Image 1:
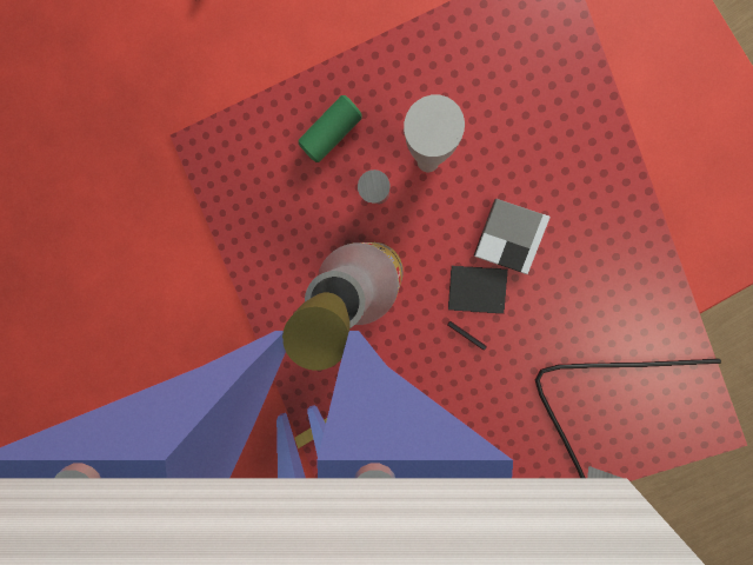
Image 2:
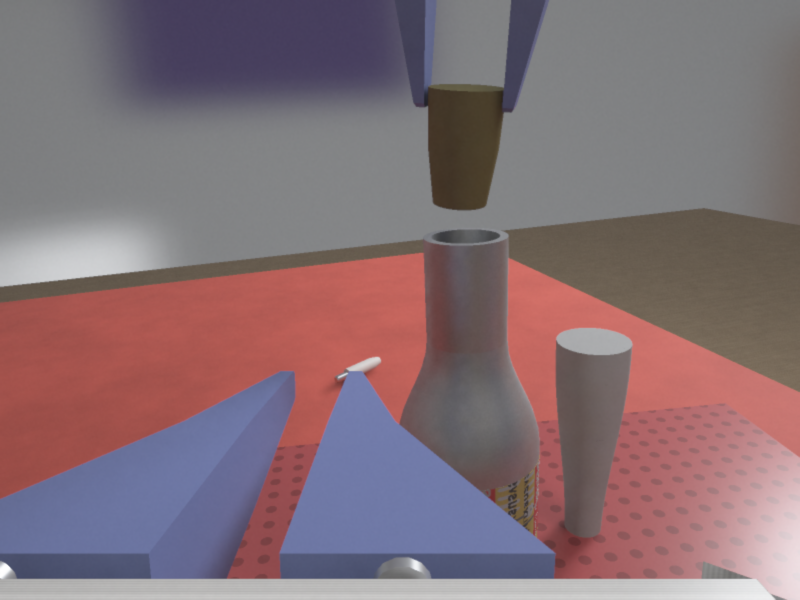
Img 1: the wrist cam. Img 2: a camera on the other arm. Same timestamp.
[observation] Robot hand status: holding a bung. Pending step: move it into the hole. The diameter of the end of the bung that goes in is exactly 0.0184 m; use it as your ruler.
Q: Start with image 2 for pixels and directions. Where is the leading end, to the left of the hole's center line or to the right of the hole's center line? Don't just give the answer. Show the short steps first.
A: Leading end at (459,202), hole at (465,236)
Gap along the axis ≈ 9.6 mm
Pushed straight in, it lands at (459,237)
Its miss has a component of 5.6 px left
Scale that way ≈ 3.63 px/mm
Offset = 5.6 / 3.63 = 1.5 mm
So: left
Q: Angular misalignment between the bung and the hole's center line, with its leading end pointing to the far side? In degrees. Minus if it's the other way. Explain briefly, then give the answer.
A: If it were straight, the bung would be seen about 81° from end-on
It's seen about 75° from end-on
Its rear end leans 81 - 75 = 6° to the near side, so its leading end points to the far side
So: 6
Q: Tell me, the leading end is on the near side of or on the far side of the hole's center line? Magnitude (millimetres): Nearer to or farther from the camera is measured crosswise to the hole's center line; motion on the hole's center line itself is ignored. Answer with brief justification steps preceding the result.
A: Image 2: leading end at (459,202), hole at (465,236)
Image 1: leading end at (326,312), hole at (334,301)
Let g be the gap along the axis, d the offset away from image 2's camera, and s the offset to the right in image 2
s ≈ -1.5 mm
In image 2 it looks 9.0 mm out along the axis: 0.98 g + 0.21 d = 9.0
In image 1 it looks 1.2 mm across the axis (down is positive): -0.89 d + 0.46 s = 1.2
Solving: g = 9.6 mm, d = -2.1 mm
So: near side, 2.1 mm
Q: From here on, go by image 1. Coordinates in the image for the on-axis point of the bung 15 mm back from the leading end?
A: (321,324)
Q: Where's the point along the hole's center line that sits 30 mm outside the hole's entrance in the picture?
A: (316,315)
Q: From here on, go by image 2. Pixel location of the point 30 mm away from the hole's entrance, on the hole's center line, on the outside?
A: (464,123)
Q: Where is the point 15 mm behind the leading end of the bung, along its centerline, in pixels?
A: (463,146)
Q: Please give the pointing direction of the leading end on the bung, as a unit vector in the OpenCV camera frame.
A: [-0.02, 0.91, 0.42]
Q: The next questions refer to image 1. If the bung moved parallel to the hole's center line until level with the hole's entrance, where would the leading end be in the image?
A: (331,307)
